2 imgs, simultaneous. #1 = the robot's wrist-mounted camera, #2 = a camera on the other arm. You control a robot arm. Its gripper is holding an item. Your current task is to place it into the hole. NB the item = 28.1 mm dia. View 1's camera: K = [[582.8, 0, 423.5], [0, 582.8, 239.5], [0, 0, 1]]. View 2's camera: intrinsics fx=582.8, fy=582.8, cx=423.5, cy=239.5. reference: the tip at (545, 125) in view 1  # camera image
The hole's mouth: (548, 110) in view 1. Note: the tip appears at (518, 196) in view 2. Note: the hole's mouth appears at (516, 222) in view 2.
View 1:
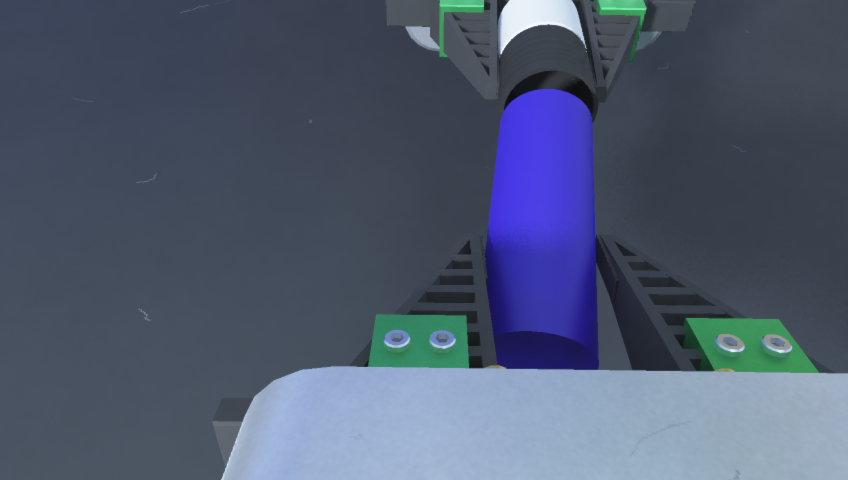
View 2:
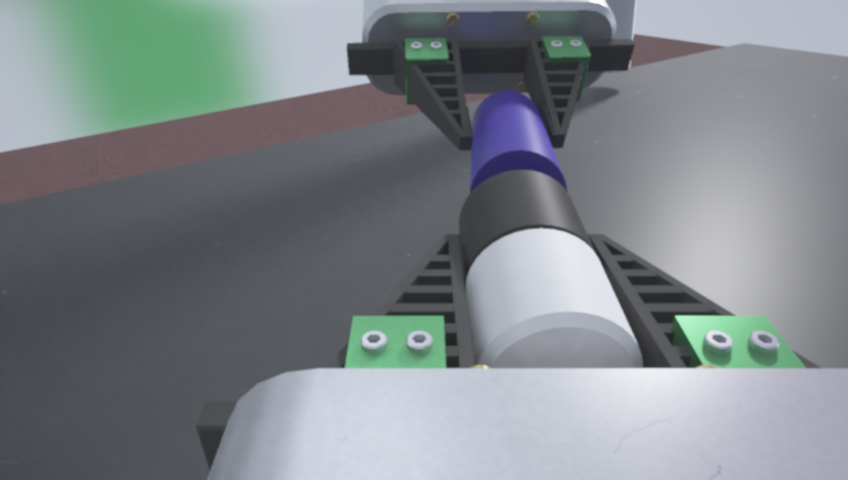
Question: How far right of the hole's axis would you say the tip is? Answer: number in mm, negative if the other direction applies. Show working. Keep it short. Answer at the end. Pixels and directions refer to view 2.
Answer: Tip at (518, 196), hole at (516, 222)
Gap along the axis ≈ 11.6 mm
Pushed straight in, it lands at (523, 216)
Its miss has a component of 9.0 px right
Scale that way ≈ 3.68 px/mm
Offset = 9.0 / 3.68 = 2.4 mm
So: 2.4
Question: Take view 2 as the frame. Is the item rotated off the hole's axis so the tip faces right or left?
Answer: Left
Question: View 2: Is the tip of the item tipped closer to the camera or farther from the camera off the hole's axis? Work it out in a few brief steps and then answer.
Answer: Tip at (518, 196)
50 mm back along its center line: (509, 146)
If it were straight, that would be at (499, 132)
The difference has a component of 15.8 px farther from the camera
At about 2.53 px/mm, that's 15.8 / 2.53 = 6.2 mm
Its tail end leans asin(6.2 / 50) = 7° that way, so its tip points closer to the camera
So: Closer
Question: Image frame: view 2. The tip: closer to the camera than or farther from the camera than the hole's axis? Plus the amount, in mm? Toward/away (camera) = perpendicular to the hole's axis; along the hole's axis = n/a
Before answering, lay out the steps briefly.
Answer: View 2: tip at (518, 196), hole at (516, 222)
View 1: tip at (545, 125), hole at (548, 110)
Let g be the gap along the axis, d the offset away from view 2's camera, and s the offset to the right in view 2
s ≈ 2.4 mm
In view 2 it looks 7.1 mm out along the axis: 0.52 g - 0.85 d + 0.01 s = 7.1
In view 1 it looks 4.6 mm out along the axis: 0.56 g + 0.7 d - 0.44 s = 4.6
Solving: g = 11.6 mm, d = -1.2 mm
So: Closer, 1.2 mm
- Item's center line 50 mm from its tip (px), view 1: (539, 252)
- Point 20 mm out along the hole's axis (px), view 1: (552, 147)
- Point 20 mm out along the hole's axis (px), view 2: (507, 189)
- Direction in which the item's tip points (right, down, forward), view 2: [-0.08, 0.43, -0.90]
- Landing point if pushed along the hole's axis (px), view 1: (543, 105)
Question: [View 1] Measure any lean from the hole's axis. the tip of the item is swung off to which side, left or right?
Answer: right
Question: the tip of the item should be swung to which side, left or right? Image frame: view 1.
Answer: left
